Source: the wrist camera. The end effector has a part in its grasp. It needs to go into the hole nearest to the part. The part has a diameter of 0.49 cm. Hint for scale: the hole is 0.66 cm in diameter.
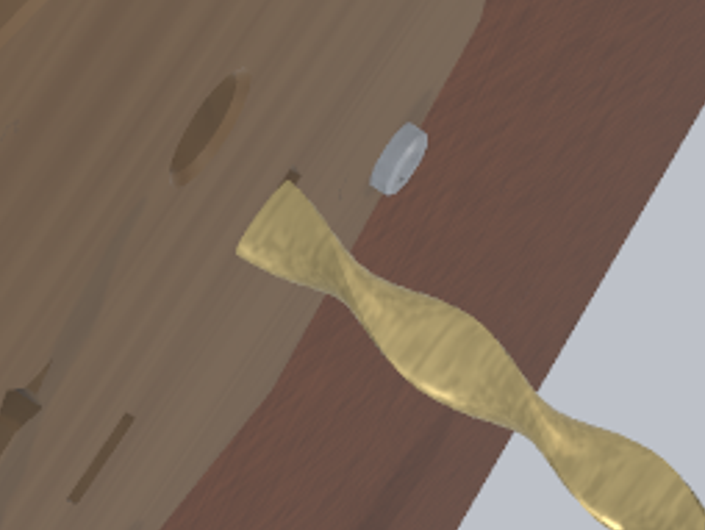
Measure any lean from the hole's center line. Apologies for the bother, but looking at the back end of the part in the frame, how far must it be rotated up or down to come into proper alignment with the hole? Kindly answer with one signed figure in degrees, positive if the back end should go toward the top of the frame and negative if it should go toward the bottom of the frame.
+2.8°
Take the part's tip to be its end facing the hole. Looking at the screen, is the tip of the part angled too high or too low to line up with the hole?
Too high
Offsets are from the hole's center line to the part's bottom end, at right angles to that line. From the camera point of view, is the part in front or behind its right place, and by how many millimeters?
In front, 5.5 mm
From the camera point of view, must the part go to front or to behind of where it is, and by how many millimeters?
To behind, 5.5 mm
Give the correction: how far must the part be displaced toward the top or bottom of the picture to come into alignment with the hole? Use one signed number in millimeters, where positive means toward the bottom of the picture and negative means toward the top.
-2.4 mm
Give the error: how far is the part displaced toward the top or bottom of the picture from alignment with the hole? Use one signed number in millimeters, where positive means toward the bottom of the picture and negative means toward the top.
+2.4 mm
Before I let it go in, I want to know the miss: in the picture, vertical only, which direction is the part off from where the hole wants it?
Down
